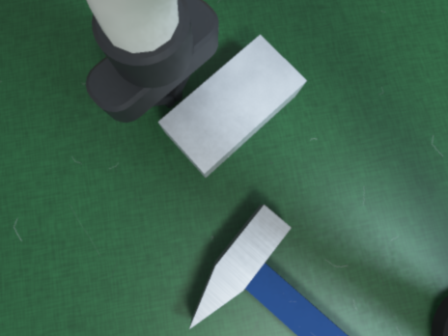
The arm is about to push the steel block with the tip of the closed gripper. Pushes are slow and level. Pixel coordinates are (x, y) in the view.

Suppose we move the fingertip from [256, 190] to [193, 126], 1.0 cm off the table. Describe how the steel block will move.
It slides, and turns clockwise by about 40° (seen from above).
